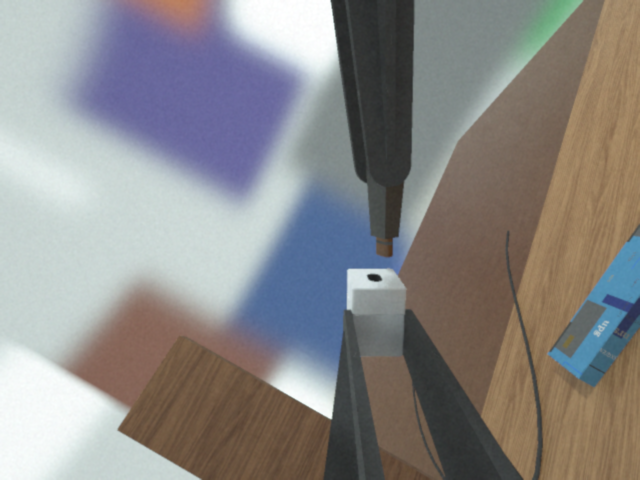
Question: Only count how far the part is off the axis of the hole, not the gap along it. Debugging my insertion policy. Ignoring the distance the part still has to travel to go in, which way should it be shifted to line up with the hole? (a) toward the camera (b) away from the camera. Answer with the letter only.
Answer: a
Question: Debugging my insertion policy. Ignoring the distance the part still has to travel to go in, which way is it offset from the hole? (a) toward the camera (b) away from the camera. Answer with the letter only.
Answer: b
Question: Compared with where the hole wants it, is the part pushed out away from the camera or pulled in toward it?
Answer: Pushed out
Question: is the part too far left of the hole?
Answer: no
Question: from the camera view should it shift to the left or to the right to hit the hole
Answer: to the left
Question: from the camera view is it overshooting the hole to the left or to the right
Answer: to the right
